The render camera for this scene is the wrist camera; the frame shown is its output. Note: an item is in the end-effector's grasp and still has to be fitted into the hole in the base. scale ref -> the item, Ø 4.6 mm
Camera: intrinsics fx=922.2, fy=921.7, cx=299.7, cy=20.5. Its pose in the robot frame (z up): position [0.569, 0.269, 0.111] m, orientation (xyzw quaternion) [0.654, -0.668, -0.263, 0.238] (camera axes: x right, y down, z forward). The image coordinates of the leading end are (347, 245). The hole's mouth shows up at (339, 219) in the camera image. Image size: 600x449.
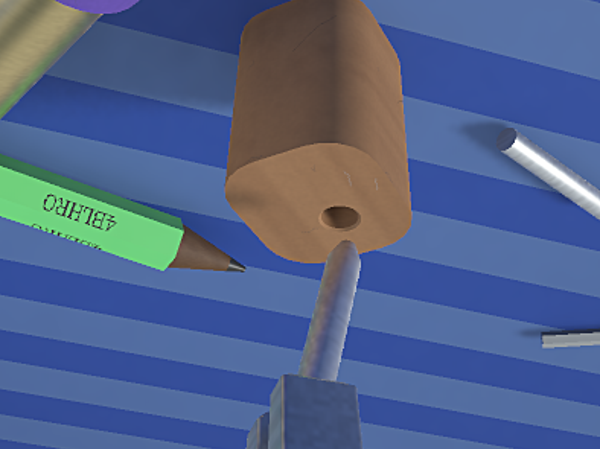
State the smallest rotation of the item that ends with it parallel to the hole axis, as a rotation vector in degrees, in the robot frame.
[11, -5, 0]
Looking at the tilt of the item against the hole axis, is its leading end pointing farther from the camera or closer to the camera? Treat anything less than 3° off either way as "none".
farther
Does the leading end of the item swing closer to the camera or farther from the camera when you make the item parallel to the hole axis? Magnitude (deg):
5° closer
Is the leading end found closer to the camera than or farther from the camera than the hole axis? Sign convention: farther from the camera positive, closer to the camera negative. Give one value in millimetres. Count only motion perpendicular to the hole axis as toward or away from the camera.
-3.1
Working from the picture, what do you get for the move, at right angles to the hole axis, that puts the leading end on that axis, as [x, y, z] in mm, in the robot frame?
[-3.1, 1.0, 0.0]
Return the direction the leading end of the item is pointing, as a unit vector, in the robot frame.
[-0.09, -0.19, -0.98]
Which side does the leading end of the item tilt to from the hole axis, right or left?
right
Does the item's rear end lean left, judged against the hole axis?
yes
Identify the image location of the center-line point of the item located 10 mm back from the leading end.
(333, 306)
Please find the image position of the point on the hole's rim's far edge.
(340, 230)
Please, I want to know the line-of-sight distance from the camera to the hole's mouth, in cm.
13.5 cm
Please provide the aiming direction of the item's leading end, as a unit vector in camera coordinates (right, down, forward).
[0.22, -0.58, 0.78]
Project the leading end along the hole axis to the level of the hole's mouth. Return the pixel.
(347, 205)
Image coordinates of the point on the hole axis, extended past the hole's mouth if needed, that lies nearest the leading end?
(340, 258)
